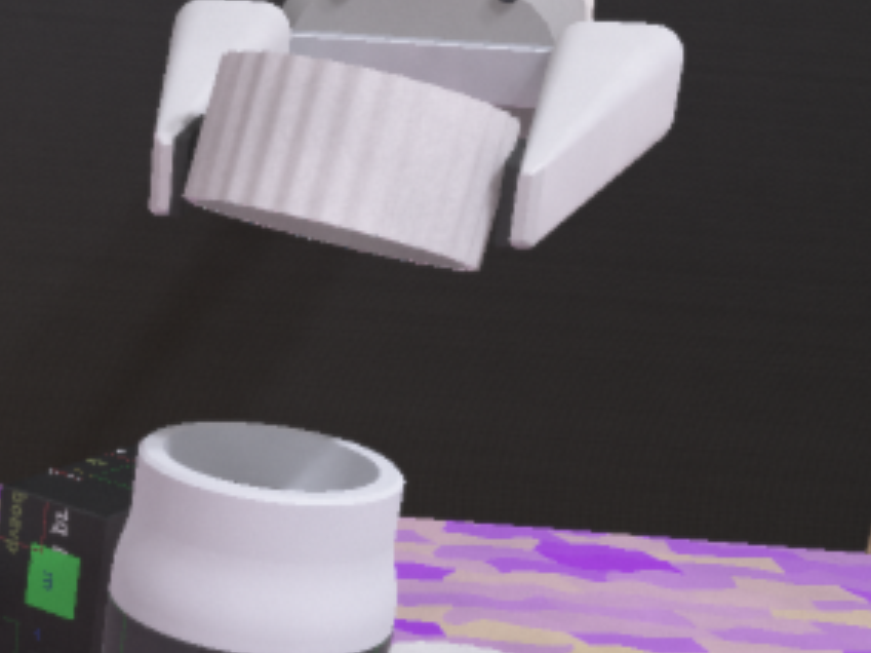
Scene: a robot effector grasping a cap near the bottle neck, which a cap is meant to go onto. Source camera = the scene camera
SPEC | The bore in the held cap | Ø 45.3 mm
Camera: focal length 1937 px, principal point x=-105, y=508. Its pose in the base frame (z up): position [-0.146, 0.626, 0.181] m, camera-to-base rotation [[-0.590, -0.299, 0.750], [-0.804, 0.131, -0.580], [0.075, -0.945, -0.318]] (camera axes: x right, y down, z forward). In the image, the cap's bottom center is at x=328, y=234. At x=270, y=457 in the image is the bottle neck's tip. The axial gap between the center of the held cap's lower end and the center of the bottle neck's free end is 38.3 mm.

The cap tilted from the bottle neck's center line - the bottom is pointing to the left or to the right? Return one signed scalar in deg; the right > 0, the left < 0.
-7

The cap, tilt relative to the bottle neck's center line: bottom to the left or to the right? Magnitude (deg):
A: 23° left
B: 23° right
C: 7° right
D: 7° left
D

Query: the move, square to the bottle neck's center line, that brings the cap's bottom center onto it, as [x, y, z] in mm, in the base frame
[1.0, 5.1, 0.0]

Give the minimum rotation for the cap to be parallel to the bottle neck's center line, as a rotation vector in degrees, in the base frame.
[-15, -3, 0]

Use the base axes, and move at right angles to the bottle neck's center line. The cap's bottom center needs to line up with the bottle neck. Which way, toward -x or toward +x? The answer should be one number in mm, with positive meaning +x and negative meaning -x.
1

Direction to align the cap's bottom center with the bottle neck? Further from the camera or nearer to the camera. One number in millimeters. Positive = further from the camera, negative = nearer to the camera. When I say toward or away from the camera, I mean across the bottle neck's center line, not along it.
-3

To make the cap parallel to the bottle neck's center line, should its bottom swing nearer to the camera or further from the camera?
Further

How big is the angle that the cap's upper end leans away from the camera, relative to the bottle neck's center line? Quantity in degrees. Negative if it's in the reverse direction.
13

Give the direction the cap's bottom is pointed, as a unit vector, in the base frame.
[-0.05, 0.25, -0.97]
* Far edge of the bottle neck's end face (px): x=276, y=425
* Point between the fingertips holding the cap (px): x=338, y=191
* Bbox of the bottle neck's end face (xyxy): [144, 421, 399, 498]
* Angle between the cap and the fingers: 72°
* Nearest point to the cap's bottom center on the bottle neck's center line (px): x=302, y=234
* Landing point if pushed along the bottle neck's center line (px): x=295, y=456
